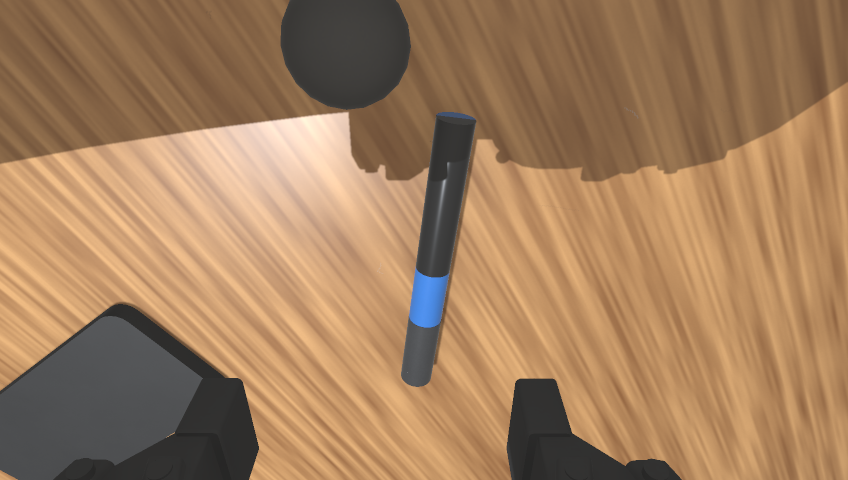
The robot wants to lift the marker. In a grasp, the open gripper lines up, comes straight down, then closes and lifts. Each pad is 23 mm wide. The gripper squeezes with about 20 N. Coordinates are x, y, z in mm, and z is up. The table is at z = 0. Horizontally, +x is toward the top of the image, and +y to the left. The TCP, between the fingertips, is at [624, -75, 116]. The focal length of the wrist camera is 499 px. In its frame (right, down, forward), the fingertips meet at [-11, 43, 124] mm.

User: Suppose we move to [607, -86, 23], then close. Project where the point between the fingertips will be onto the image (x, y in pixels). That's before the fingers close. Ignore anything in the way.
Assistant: [425, 264]

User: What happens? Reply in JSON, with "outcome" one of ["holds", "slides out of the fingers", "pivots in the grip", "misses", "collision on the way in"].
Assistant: {"outcome": "misses"}
